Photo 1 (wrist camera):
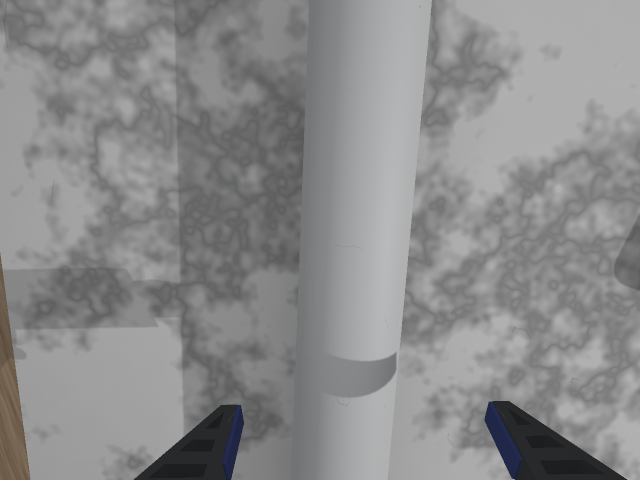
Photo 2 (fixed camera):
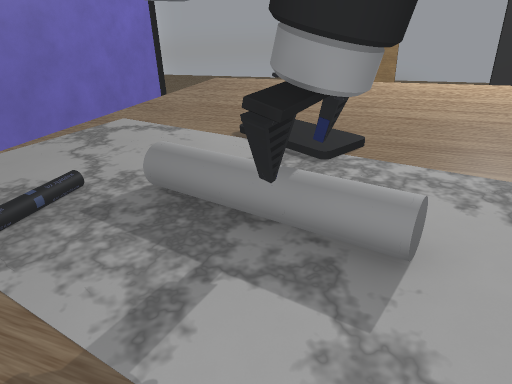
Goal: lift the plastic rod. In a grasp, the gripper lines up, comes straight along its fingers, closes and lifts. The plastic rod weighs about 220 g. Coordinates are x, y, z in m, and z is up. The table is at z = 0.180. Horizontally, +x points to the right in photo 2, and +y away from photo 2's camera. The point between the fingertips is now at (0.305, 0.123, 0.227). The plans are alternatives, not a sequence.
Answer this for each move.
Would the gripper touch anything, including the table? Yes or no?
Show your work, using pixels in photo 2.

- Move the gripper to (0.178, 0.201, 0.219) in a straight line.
Path of the gripper's tip: (296, 156) to (139, 138)
Height above the table: 0.047 m to 0.039 m
Nothing is in the way.
Answer: No

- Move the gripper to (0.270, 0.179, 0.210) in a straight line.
Path of the gripper's tip: (296, 156) to (245, 154)
Height above the table: 0.047 m to 0.030 m
After 0.051 m, a finger hits the plastic rod at (235, 173).
Answer: Yes

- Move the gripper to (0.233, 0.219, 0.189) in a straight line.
Path of the gripper's tip: (296, 156) to (208, 161)
Height above the table: 0.047 m to 0.009 m
After 0.055 m, a finger hits the plastic rod at (227, 178).
Answer: Yes
